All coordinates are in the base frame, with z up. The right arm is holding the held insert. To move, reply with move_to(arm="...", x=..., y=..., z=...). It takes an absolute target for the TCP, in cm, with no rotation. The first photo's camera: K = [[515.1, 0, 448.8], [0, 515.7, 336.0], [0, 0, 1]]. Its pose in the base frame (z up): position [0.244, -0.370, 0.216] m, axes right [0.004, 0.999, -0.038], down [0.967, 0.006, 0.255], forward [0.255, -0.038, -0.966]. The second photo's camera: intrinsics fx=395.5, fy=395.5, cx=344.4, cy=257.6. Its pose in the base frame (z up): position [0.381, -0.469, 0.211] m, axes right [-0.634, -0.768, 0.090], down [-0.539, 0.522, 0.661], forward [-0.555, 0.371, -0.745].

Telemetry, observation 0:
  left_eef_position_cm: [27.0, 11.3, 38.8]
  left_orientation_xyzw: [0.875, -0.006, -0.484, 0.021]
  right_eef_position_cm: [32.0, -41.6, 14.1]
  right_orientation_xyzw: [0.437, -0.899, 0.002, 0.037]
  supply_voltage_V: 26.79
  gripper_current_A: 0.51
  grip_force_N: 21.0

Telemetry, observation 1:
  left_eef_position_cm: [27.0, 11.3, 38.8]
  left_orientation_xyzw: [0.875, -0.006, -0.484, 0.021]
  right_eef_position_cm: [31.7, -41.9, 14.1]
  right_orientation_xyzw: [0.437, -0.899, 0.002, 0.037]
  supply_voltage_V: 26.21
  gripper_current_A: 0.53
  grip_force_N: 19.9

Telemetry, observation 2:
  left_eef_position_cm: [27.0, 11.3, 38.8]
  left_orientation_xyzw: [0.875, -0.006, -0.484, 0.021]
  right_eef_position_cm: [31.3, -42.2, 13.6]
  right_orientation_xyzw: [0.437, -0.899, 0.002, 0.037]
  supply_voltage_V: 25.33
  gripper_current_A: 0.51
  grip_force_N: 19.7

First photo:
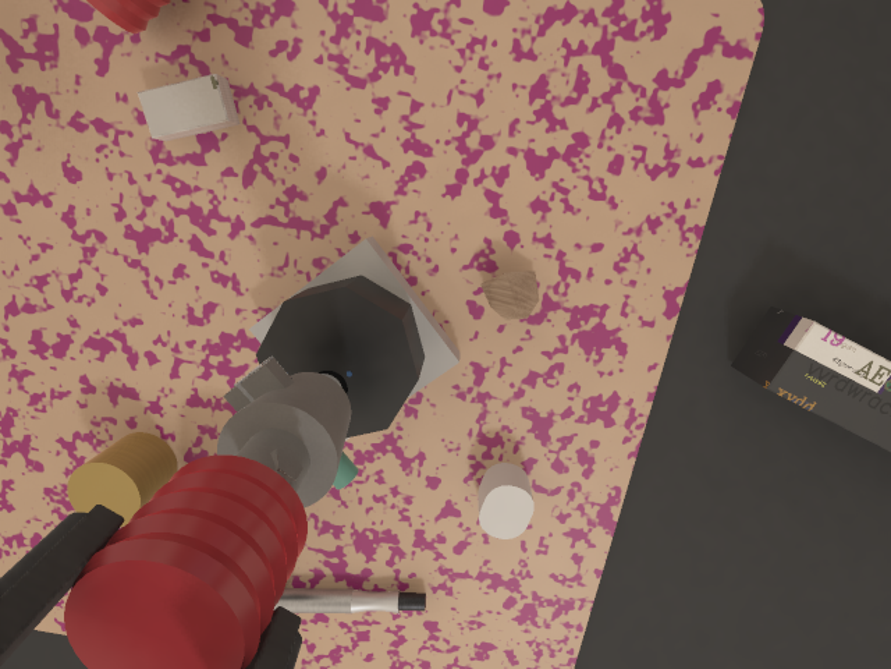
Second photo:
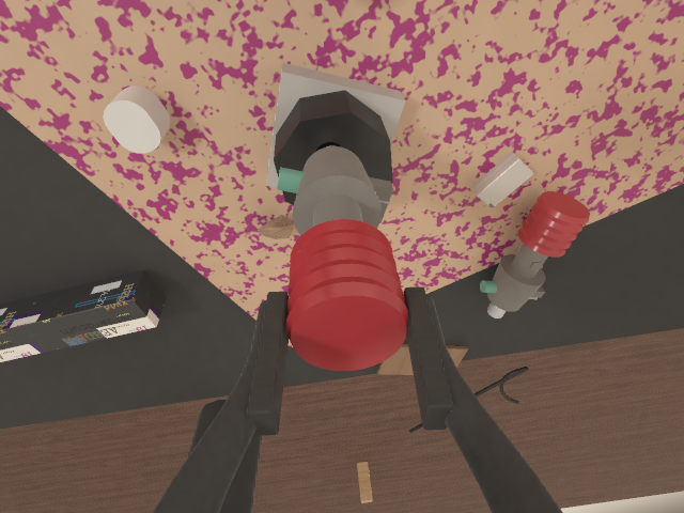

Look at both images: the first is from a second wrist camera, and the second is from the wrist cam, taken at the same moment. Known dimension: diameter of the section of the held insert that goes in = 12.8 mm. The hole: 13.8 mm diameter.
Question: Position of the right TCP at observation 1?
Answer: [31.7, -41.9, 14.1]
